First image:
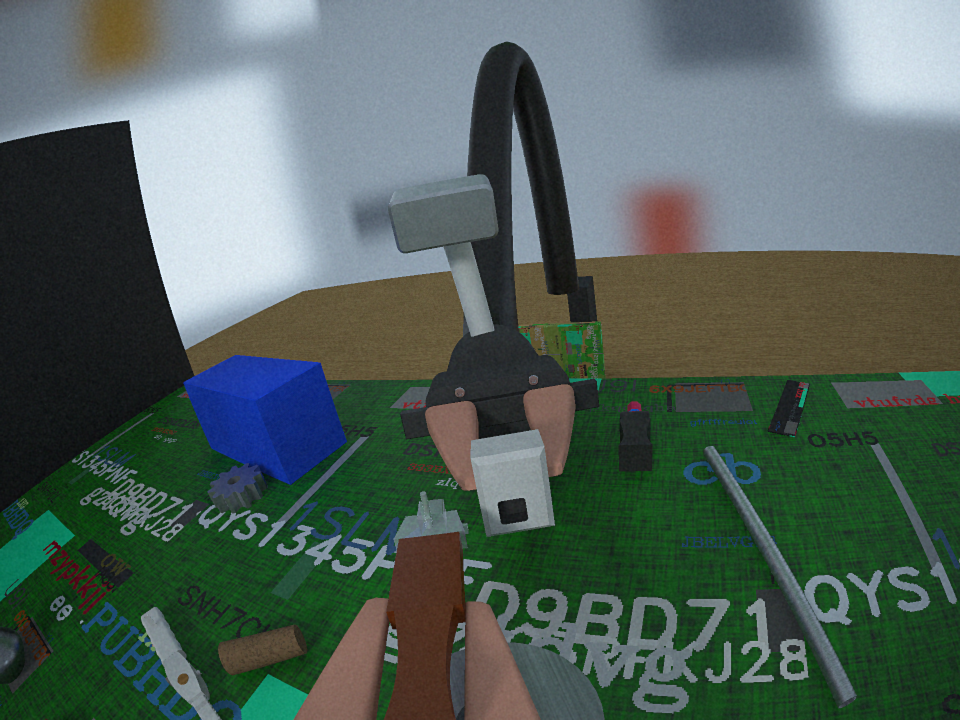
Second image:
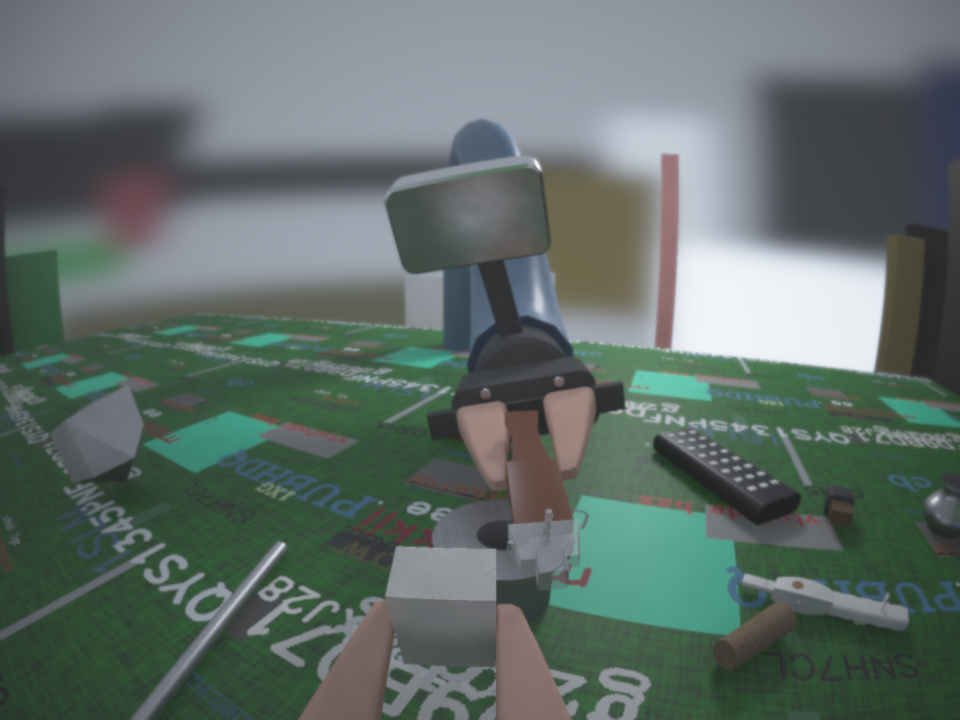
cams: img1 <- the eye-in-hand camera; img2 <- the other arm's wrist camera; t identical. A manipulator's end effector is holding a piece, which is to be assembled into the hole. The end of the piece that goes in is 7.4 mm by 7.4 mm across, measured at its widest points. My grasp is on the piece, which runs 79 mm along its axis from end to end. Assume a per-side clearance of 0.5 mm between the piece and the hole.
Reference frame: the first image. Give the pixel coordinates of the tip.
(433, 510)

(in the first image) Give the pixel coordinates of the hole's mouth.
(513, 511)

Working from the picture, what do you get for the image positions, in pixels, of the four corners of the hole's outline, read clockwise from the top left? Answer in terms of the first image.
(496, 501), (525, 497), (528, 520), (501, 525)

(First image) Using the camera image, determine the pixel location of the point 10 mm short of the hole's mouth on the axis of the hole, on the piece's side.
(515, 529)

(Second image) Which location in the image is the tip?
(553, 580)

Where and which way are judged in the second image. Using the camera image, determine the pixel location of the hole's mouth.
(456, 594)

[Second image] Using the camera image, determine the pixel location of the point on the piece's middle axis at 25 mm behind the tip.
(540, 513)

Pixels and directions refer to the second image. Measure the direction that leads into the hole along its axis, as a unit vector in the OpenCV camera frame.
[0.00, 0.40, -0.92]

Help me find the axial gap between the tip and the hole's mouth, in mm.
0 mm

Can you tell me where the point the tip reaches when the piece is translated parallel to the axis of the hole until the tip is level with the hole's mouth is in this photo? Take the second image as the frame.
(553, 581)

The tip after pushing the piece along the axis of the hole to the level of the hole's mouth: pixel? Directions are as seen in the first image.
(433, 509)

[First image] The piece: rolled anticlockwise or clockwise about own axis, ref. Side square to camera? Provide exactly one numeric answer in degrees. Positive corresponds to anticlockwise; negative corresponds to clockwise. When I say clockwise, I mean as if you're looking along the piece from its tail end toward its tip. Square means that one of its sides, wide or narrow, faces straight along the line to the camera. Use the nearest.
14

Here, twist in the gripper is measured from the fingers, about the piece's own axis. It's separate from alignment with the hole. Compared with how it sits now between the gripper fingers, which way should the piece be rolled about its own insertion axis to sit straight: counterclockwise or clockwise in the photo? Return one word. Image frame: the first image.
clockwise

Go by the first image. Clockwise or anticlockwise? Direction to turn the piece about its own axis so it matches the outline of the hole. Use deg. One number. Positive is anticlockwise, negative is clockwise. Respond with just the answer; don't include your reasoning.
2

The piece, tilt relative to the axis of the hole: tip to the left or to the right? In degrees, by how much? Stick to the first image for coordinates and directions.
left, 3°

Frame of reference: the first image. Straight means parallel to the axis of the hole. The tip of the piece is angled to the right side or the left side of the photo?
It is angled to the left side.

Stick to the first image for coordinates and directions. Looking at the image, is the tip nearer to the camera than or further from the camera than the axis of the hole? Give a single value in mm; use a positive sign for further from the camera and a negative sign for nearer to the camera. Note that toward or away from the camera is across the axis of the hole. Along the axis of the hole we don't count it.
0

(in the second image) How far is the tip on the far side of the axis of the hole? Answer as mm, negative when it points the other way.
-4

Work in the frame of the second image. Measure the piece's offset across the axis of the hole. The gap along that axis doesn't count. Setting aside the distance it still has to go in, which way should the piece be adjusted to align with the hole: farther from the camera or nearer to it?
Farther
